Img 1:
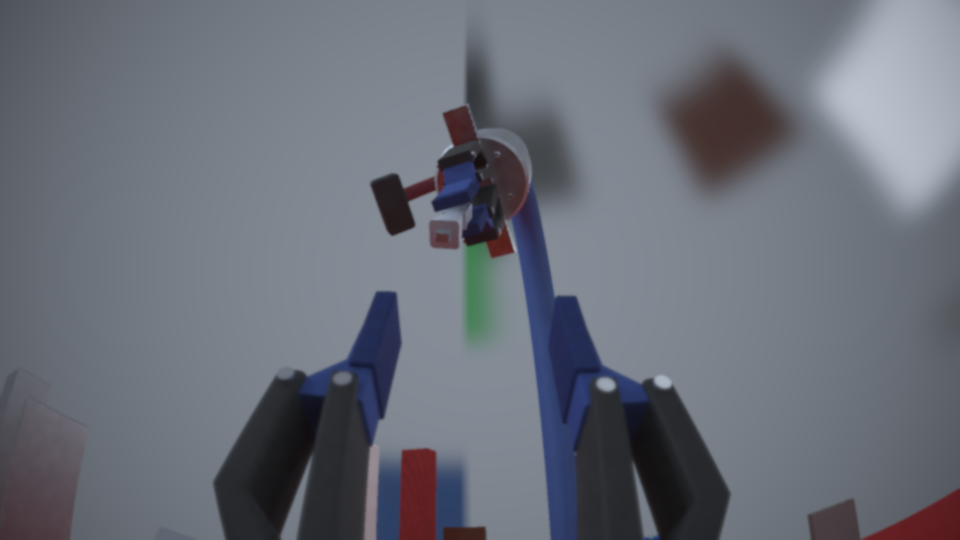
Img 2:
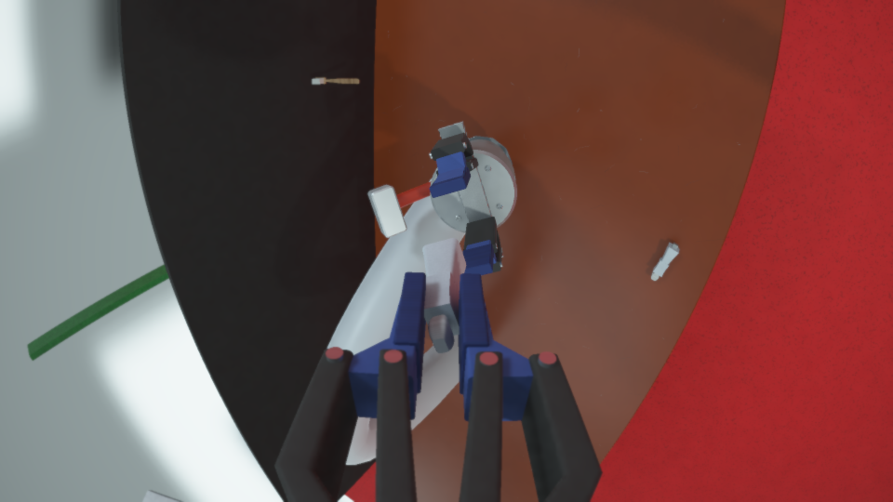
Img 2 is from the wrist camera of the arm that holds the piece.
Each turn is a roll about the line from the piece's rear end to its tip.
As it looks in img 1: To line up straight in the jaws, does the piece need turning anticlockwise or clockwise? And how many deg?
Anticlockwise, 19°

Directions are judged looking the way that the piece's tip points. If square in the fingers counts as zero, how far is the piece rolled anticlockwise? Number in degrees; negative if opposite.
19

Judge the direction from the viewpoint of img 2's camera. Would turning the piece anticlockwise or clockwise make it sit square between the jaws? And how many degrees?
Clockwise, 19°

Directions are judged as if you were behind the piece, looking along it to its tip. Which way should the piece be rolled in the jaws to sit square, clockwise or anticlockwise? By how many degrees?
Clockwise, 19°
